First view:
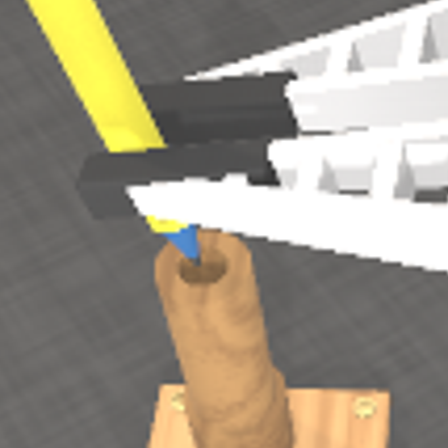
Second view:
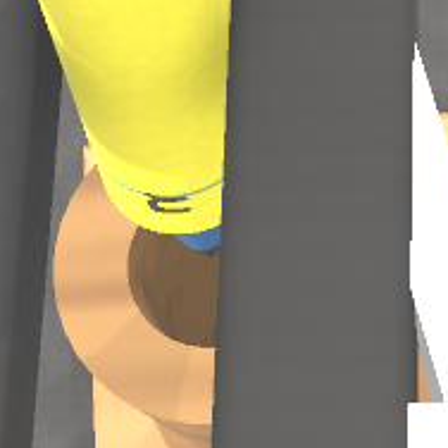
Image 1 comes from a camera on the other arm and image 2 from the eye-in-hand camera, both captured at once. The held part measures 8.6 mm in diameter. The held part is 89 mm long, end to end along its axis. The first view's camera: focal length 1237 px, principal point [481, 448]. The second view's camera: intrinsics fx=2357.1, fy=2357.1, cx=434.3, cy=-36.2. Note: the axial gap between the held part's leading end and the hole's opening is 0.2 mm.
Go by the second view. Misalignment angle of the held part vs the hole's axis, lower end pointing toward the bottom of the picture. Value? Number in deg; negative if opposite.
12
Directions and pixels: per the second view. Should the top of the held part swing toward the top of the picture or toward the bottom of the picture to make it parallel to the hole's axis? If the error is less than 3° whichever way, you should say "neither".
Down
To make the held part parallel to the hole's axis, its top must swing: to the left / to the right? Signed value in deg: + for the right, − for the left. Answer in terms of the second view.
-2
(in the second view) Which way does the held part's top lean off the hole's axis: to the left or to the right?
Right
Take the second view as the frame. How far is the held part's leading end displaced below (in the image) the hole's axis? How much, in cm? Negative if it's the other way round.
-0.07
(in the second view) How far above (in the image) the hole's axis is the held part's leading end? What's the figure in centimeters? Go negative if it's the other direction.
0.07
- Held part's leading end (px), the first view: [199, 265]
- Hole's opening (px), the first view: [203, 266]
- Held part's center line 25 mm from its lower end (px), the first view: [144, 161]
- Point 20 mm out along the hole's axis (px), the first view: [183, 188]
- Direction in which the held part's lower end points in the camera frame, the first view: [0.19, 0.58, 0.79]
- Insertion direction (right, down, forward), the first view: [-0.02, 0.54, 0.84]
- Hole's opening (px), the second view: [210, 263]
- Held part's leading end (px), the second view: [209, 250]
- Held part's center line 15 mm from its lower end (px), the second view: [178, 137]
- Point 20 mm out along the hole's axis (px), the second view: [149, 193]
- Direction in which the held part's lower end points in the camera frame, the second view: [0.02, 0.49, 0.87]
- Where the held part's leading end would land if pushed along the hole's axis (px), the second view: [210, 250]
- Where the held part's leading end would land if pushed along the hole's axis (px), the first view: [199, 266]
